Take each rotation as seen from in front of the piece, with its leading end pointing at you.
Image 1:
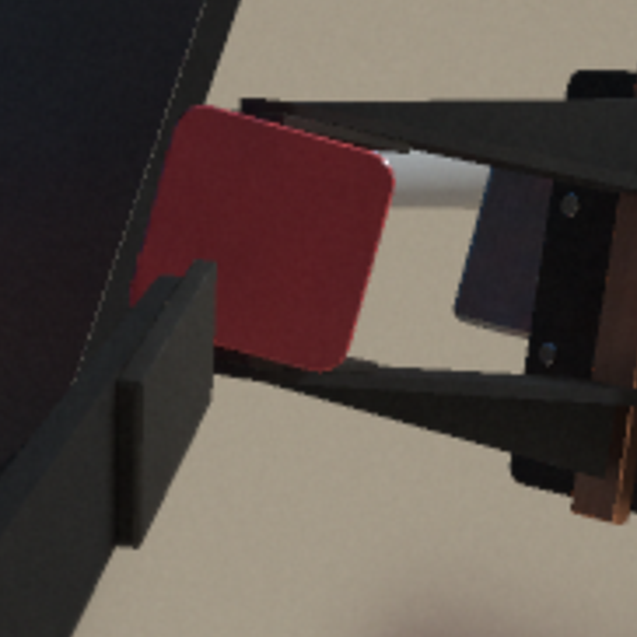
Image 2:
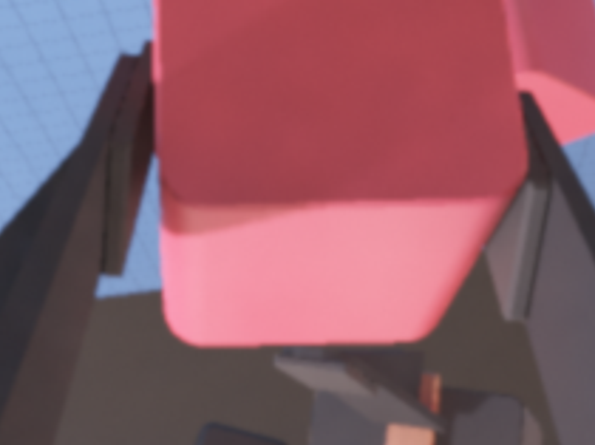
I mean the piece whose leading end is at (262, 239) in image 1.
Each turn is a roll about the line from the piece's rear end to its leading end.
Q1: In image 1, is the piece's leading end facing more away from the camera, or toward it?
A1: Toward
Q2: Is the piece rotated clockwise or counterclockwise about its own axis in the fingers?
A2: Clockwise
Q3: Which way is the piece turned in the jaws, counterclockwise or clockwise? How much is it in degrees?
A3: Clockwise, 7.6 degrees
